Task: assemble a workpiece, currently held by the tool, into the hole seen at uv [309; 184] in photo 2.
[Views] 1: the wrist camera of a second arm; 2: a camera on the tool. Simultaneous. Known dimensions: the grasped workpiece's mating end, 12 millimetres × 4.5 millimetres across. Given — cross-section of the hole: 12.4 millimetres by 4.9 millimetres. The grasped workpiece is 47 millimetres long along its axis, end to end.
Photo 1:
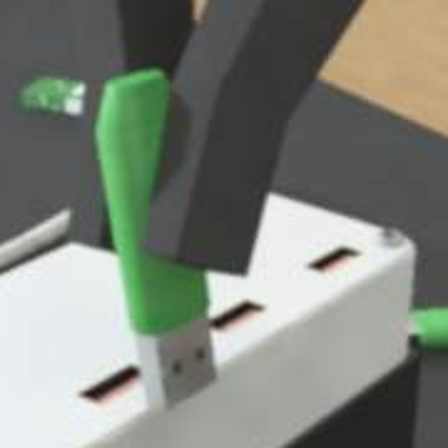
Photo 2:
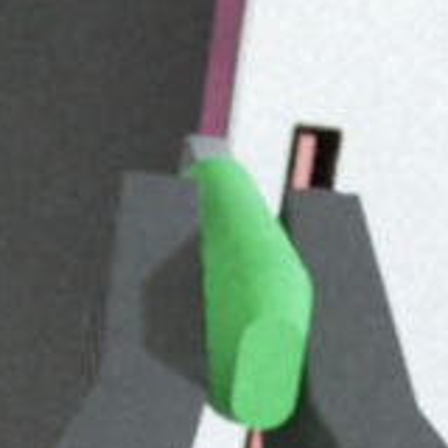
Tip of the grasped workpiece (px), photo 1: (182,393)
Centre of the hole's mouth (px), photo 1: (116,384)
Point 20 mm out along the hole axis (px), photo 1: (110,265)
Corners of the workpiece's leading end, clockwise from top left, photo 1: (145,406), (196,376), (219,381), (167,411)
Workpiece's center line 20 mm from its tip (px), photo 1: (163,267)
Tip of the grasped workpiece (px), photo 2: (198,191)
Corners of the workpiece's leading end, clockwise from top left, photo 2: (184,134), (227,138), (211,246), (170,243)
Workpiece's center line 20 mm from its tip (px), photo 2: (221,253)
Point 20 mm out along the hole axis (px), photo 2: (315,238)
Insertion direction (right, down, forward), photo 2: [0.10, -0.34, 0.94]
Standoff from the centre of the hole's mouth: 1.6 mm
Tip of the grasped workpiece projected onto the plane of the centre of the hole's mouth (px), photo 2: (199,187)
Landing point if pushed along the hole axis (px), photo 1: (182,402)
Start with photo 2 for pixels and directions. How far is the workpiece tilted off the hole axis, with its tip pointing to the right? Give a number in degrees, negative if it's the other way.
-9
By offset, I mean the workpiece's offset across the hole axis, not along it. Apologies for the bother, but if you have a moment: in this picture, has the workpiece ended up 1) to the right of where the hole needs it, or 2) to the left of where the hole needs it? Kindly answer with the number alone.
2
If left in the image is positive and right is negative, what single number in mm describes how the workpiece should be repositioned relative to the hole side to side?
-11.7 mm
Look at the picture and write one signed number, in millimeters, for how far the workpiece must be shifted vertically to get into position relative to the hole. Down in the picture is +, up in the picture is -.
-0.7 mm
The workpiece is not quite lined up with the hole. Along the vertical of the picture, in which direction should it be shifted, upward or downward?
Upward
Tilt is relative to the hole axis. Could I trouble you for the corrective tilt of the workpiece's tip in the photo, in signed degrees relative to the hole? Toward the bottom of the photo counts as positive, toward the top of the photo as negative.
+2°
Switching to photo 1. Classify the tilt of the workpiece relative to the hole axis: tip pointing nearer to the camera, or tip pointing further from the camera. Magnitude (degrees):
7° nearer
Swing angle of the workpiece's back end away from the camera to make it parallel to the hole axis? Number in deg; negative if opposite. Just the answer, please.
-7
